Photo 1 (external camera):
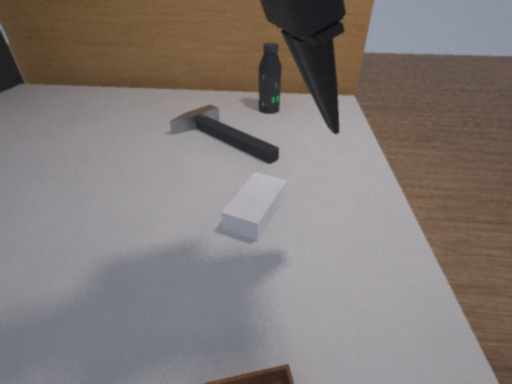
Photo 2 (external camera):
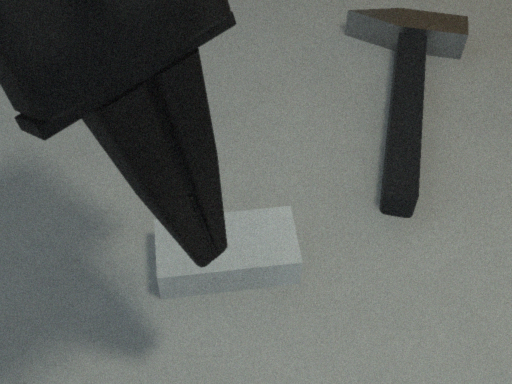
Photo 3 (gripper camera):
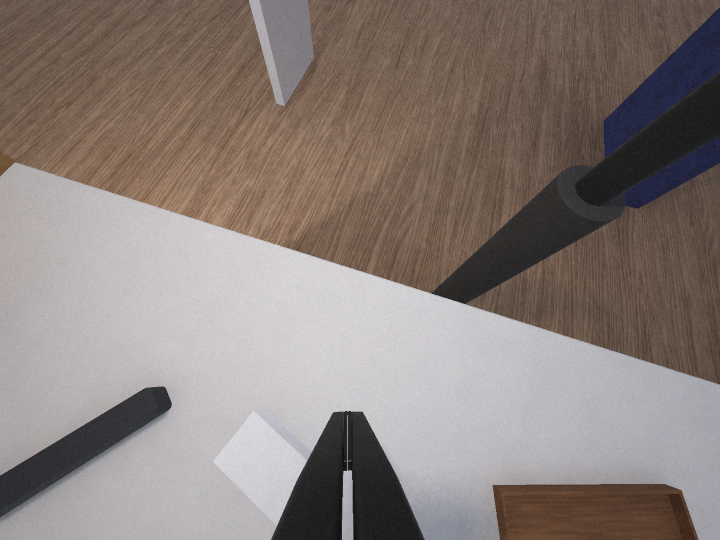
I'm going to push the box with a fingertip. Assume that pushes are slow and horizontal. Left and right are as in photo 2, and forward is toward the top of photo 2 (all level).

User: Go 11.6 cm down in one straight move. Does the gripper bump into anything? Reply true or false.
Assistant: false
